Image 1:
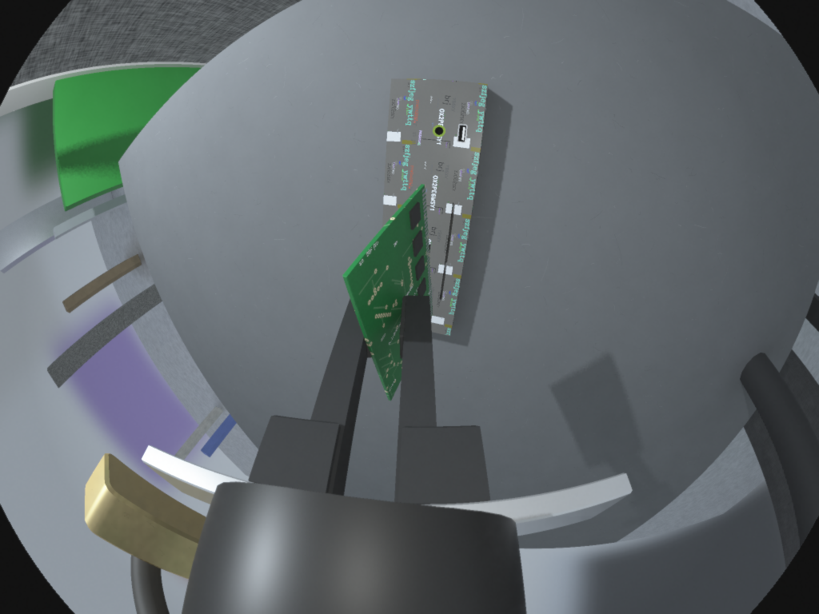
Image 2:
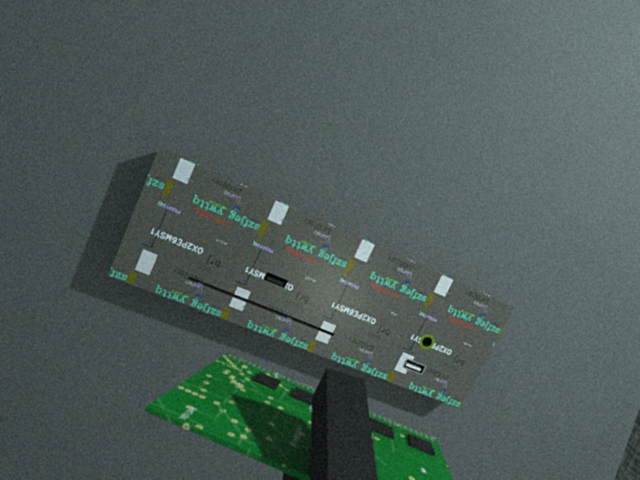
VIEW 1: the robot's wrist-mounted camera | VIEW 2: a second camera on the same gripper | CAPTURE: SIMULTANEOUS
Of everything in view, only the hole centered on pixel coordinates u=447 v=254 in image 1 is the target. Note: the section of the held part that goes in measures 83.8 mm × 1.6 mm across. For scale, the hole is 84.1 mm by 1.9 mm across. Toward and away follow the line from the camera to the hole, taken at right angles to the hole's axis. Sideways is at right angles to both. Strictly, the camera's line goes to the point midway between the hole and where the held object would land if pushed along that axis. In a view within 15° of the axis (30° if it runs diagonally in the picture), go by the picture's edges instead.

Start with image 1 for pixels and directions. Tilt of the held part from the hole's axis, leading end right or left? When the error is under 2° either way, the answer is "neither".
neither
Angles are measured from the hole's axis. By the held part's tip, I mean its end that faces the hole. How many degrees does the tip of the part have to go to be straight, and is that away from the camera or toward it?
19°, away from the camera
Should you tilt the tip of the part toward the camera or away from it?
away
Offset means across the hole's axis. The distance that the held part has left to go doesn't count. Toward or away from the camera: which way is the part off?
Toward the camera
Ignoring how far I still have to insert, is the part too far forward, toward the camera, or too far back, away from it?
It's too far forward.
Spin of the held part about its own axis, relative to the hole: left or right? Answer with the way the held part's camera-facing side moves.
left
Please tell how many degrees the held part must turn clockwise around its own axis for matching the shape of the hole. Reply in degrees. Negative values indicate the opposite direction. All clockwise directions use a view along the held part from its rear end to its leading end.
4
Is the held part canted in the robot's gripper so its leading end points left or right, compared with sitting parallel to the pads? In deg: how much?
right, 21°
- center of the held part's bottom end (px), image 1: (428, 259)
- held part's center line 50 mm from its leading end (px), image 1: (386, 333)
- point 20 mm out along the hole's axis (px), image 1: (442, 263)
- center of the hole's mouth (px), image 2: (263, 307)
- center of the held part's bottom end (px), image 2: (328, 396)
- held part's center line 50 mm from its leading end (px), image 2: (312, 455)
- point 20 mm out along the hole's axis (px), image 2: (263, 320)
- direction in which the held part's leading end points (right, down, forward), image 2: [0.10, 0.03, 0.99]
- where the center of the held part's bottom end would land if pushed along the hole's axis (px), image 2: (308, 323)
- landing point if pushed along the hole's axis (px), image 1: (450, 223)
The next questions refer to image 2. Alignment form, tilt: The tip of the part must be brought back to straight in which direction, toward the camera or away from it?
The tip must be brought back 15° toward the camera.
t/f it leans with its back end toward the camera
true
